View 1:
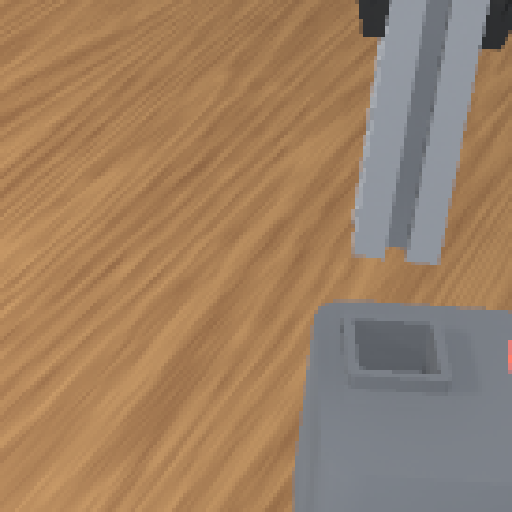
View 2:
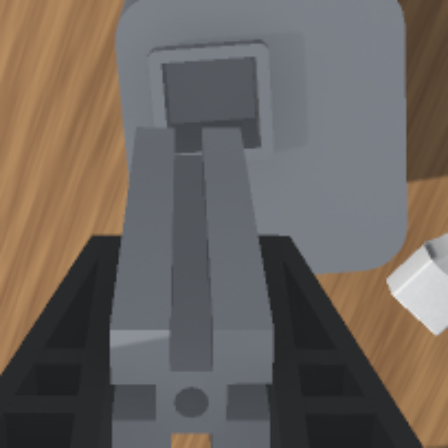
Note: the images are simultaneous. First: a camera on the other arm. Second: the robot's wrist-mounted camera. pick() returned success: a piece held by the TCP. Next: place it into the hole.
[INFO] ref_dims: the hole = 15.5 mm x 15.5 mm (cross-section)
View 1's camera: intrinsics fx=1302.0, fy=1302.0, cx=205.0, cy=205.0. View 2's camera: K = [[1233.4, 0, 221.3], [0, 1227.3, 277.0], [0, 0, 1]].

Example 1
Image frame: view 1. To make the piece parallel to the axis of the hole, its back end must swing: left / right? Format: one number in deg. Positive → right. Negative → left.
0

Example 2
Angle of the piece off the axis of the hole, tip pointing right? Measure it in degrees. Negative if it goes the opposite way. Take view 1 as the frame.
0

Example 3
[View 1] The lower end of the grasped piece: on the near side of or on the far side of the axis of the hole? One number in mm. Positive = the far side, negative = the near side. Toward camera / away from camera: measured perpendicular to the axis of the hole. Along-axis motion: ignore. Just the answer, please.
-4.3

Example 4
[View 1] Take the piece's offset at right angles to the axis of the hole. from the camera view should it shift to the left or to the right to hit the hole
to the right

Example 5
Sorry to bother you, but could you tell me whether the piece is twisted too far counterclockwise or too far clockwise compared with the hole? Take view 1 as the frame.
Clockwise

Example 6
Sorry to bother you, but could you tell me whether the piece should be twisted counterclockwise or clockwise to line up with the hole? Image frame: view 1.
Counterclockwise
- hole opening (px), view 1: [396, 345]
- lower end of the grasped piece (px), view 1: [394, 237]
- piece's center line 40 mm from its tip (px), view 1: [429, 33]
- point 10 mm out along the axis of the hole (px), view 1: [403, 304]
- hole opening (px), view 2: [212, 106]
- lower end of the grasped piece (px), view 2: [188, 177]
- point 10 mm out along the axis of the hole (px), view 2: [213, 121]
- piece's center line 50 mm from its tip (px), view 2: [190, 314]
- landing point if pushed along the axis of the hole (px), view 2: [188, 128]
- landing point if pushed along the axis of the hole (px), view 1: [375, 355]

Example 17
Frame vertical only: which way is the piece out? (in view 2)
Toward the bottom

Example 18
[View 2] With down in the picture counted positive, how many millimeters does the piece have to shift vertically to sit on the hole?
-3.9 mm
